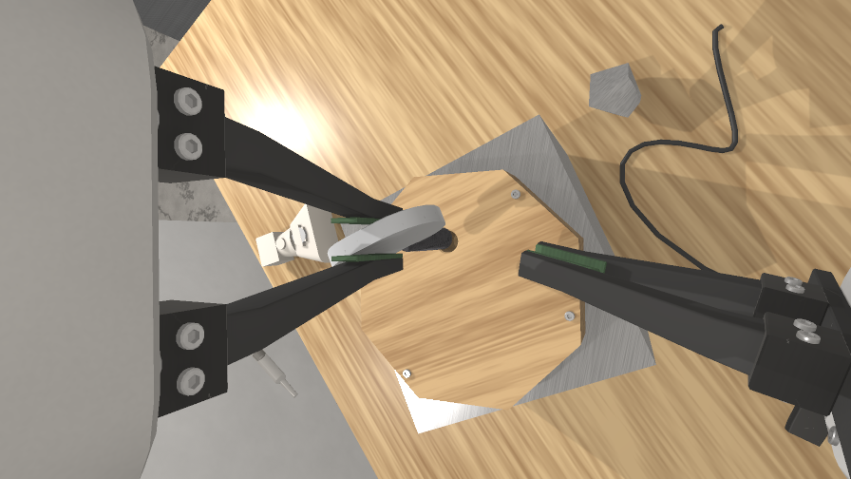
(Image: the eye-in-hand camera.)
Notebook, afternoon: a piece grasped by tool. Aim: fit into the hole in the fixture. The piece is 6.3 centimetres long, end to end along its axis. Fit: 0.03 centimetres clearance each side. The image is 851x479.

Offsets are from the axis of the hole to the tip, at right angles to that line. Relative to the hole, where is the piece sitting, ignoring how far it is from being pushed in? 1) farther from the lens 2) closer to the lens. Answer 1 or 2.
2
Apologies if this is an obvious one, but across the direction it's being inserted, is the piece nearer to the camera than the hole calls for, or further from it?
nearer
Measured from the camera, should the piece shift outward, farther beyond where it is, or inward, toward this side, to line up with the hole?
Outward
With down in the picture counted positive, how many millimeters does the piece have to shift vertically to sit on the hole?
1 mm
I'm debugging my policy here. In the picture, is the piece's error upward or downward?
Upward
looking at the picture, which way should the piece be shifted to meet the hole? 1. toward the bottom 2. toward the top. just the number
1
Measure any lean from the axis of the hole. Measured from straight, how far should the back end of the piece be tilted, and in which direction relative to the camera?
3°, toward the camera
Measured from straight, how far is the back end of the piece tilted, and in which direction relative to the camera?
3°, away from the camera
